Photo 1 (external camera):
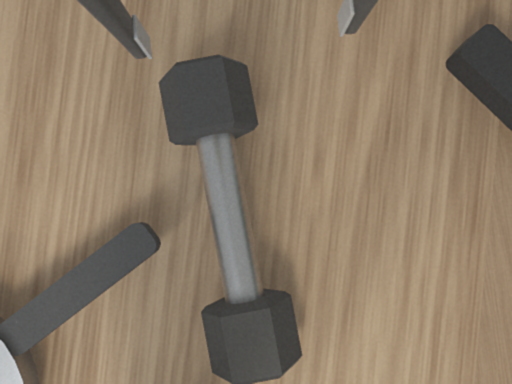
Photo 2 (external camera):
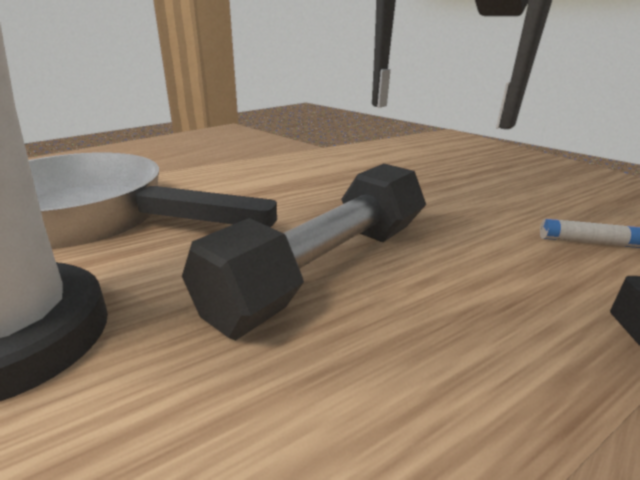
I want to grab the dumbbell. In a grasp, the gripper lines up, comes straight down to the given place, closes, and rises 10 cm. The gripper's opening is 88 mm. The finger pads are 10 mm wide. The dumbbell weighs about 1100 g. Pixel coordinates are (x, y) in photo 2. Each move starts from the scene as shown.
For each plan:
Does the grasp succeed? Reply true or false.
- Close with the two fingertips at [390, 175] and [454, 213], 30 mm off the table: false
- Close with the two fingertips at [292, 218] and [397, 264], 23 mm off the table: true
